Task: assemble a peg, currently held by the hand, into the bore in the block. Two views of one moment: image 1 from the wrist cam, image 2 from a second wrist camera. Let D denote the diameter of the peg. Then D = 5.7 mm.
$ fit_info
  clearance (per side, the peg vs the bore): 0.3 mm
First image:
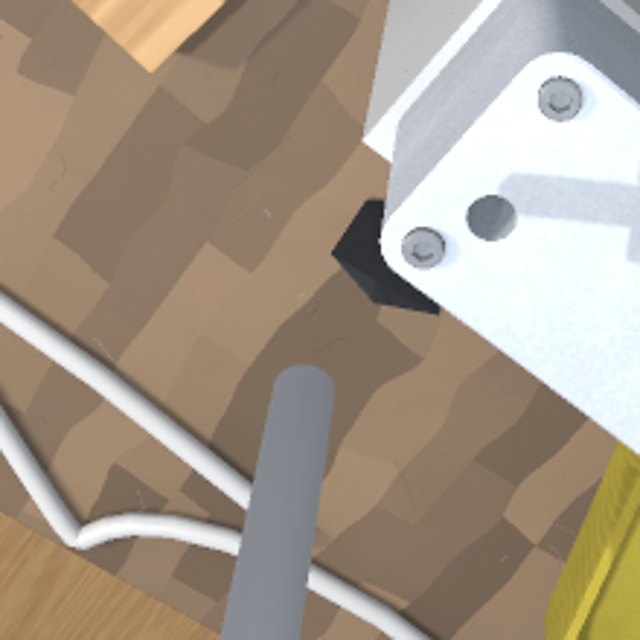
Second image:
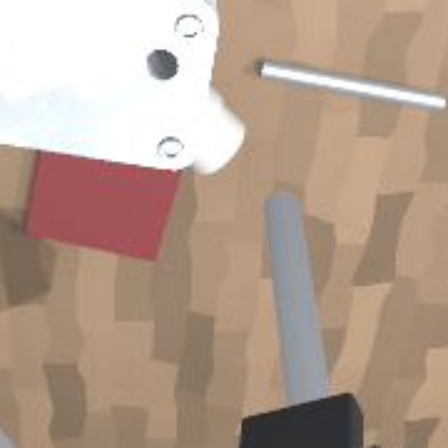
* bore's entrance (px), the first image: (491, 218)
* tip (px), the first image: (304, 389)
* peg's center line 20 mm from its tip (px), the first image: (282, 511)
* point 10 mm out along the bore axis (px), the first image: (491, 254)
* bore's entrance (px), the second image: (162, 64)
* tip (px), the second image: (281, 205)
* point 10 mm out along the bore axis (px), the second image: (162, 89)
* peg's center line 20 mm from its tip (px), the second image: (293, 287)
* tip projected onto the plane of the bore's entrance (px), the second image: (257, 55)
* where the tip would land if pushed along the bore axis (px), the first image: (351, 164)

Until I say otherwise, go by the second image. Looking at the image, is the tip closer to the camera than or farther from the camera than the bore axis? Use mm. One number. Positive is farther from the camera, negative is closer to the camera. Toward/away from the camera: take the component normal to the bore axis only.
-1.2

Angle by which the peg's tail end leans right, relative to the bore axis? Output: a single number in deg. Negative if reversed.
0

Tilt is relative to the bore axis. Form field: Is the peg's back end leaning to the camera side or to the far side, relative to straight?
The back end leans 2° to the far side.

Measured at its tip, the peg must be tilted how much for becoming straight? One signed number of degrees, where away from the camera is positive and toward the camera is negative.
+2°

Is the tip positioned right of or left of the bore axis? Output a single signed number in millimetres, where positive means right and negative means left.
18.6
